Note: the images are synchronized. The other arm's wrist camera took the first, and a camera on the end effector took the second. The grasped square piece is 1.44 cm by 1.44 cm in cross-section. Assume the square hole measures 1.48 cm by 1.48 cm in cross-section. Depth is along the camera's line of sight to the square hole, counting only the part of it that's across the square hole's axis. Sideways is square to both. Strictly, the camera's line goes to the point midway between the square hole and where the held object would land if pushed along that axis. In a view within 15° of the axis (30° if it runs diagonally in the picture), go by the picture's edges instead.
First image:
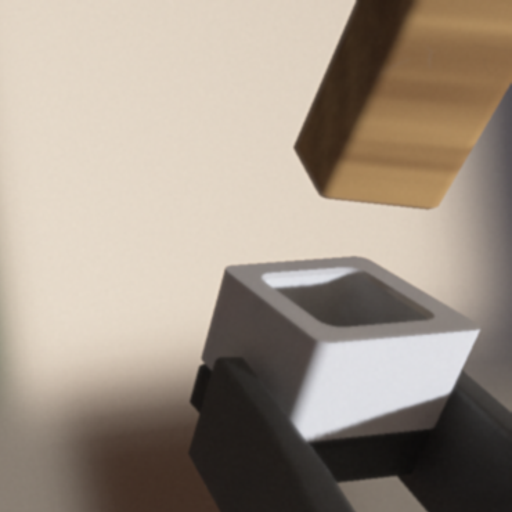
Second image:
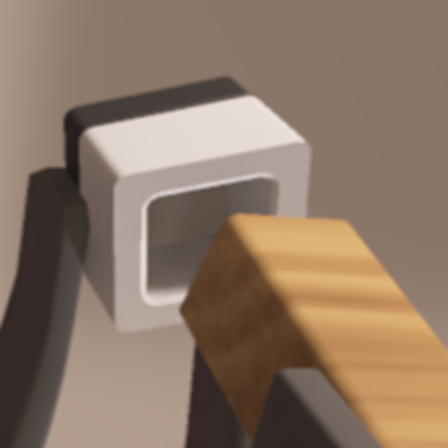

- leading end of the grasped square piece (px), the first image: [360, 178]
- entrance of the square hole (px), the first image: [344, 295]
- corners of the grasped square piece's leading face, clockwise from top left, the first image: [294, 149], [397, 160], [434, 210], [320, 198]
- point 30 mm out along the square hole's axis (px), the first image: [428, 61]
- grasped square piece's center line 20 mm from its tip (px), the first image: [440, 18]
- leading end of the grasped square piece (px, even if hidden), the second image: [259, 267]
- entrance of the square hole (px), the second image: [208, 241]
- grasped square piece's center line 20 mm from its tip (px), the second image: [338, 387]
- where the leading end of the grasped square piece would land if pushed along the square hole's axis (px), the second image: [211, 211]
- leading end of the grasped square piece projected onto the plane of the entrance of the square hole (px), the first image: [325, 281]

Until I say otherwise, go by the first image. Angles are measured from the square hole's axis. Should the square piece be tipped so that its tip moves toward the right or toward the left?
Its tip should move toward the right.

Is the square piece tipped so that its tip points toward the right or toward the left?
Its tip points toward the left.

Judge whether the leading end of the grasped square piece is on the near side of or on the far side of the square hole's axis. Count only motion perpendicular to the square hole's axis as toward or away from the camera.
far side

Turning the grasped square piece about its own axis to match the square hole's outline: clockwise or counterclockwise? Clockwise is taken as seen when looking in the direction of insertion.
counterclockwise

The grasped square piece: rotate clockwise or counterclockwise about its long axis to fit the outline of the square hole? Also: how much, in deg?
counterclockwise, 18.0°

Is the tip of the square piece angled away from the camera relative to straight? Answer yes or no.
yes

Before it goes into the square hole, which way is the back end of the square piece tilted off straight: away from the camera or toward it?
The back end is tilted 6.8° toward the camera.

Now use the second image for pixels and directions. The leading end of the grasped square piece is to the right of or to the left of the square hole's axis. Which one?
right

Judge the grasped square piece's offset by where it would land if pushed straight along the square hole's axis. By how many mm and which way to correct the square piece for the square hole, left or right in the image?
2.4 mm left
